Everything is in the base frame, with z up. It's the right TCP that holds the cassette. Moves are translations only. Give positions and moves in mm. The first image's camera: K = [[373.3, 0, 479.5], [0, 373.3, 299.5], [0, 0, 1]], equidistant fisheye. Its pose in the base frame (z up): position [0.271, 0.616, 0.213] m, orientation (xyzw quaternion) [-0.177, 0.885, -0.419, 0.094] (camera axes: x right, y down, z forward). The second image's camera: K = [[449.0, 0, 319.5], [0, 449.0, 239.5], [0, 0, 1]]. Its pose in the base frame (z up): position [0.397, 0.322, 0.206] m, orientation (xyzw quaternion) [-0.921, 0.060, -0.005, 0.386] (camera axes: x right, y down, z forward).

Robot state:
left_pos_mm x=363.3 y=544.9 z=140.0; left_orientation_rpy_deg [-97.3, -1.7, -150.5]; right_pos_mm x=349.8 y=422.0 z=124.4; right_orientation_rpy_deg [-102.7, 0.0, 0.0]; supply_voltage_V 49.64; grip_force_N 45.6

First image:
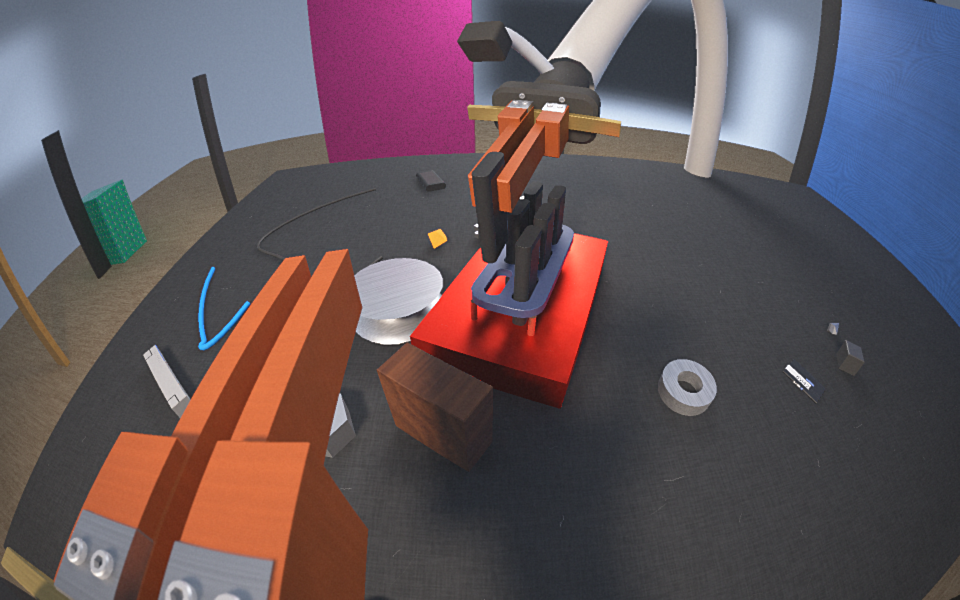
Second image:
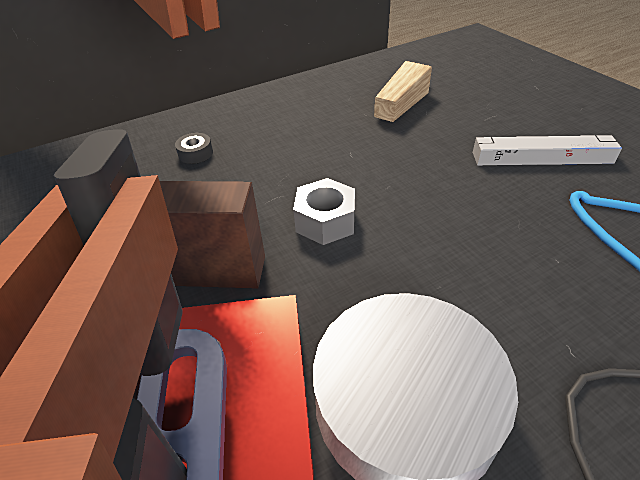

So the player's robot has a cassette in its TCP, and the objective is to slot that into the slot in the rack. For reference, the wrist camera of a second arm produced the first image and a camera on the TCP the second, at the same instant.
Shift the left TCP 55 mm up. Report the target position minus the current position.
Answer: x=0.0 y=0.0 z=55.0
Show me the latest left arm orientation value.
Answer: [-97.3, -1.7, -150.5]
